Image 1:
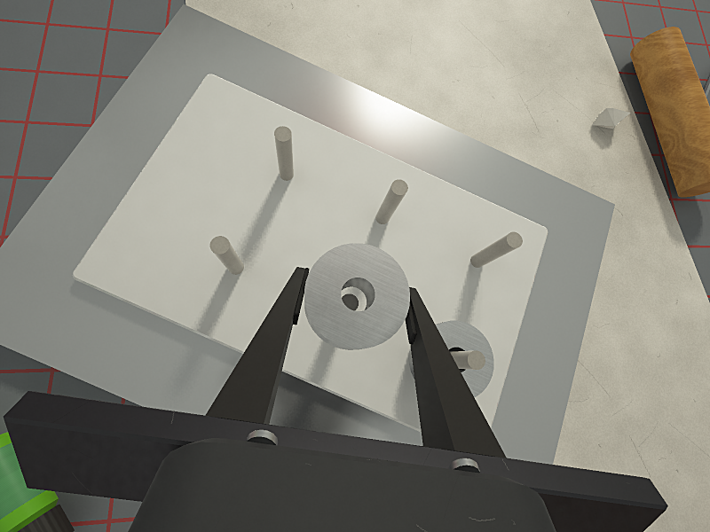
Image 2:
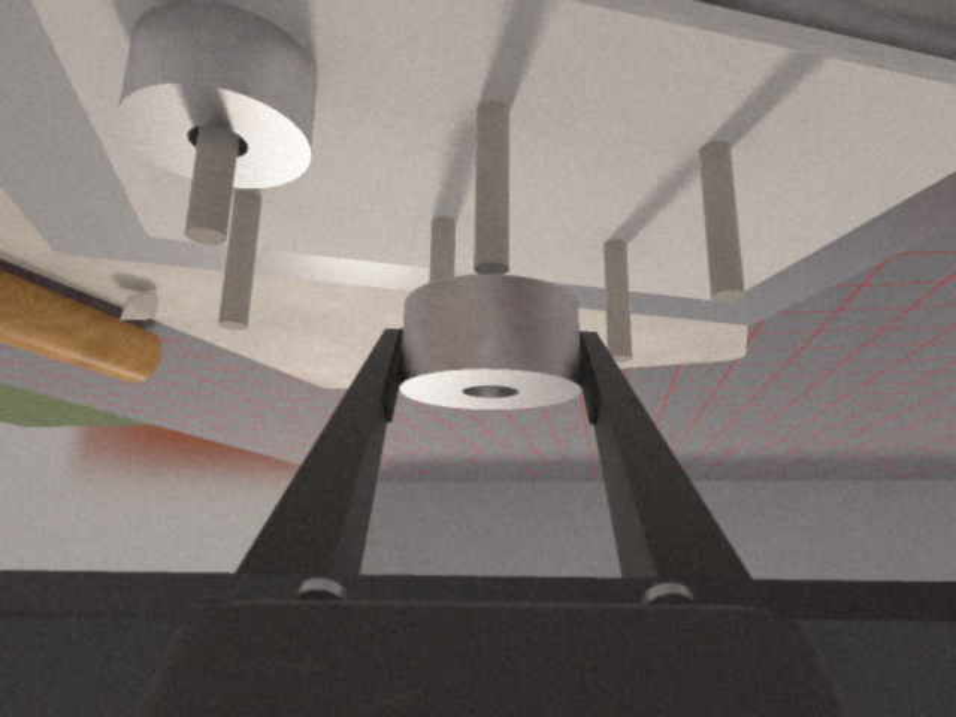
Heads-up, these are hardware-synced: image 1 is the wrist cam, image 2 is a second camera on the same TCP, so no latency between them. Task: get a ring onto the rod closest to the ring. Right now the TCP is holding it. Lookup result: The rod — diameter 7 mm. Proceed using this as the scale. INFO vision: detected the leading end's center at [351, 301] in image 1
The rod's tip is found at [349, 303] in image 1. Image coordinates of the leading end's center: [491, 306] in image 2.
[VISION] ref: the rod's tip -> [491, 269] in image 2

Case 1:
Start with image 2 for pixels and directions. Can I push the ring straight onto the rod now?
Yes. It's lined up and straight, so slide it straight on.
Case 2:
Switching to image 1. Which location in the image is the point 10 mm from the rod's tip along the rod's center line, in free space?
[352, 299]
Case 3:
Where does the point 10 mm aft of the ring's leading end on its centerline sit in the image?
[355, 297]
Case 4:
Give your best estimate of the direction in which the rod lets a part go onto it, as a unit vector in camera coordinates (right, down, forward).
[-0.14, 0.25, 0.96]
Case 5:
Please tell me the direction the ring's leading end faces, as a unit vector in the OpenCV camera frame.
[-0.14, 0.25, 0.96]
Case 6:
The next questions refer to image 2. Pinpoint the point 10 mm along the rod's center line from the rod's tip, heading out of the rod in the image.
[491, 318]
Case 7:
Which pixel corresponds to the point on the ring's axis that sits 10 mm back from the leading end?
[490, 357]
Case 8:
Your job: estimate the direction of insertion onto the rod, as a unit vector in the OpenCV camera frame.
[0.01, -0.96, 0.27]
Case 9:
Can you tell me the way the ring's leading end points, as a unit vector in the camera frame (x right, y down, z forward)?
[0.01, -0.96, 0.27]
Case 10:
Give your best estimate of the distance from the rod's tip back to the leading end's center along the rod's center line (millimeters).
8.0
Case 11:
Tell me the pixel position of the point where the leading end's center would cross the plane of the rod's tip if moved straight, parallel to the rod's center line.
[491, 268]
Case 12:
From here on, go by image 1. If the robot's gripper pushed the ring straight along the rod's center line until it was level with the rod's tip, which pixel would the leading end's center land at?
[349, 304]
